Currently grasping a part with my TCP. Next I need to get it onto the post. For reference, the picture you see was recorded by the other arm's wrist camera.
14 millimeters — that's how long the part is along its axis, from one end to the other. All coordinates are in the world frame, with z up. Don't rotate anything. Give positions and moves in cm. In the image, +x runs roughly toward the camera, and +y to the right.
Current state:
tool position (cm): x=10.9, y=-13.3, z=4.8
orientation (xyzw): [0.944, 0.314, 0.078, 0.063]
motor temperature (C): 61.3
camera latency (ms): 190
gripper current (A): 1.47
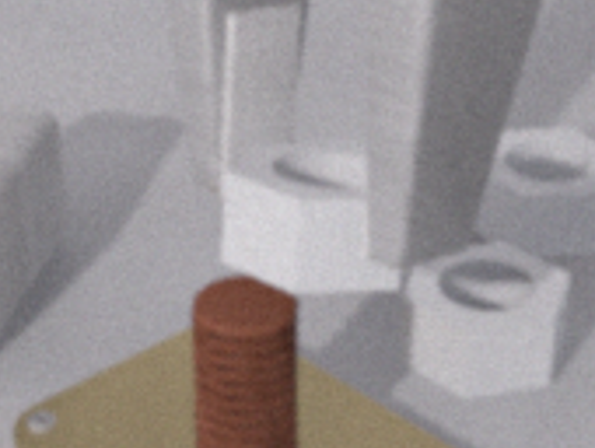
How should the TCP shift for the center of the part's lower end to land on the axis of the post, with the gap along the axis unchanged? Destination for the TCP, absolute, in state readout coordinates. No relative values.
x=10.9, y=-14.4, z=4.8
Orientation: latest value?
[0.944, 0.314, 0.078, 0.063]
